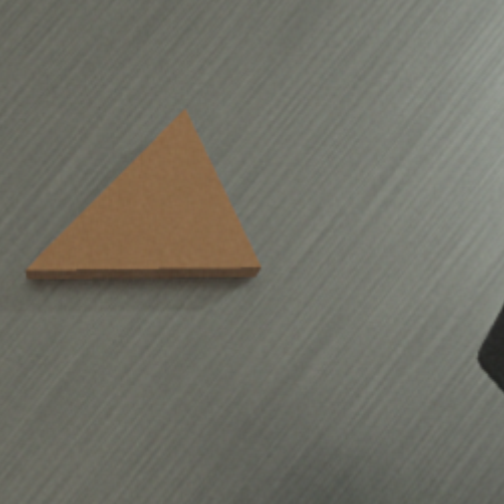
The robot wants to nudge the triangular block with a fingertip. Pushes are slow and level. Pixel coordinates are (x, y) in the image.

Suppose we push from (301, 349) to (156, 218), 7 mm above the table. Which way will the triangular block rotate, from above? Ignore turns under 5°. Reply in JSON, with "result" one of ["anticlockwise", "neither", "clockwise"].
{"result": "anticlockwise"}
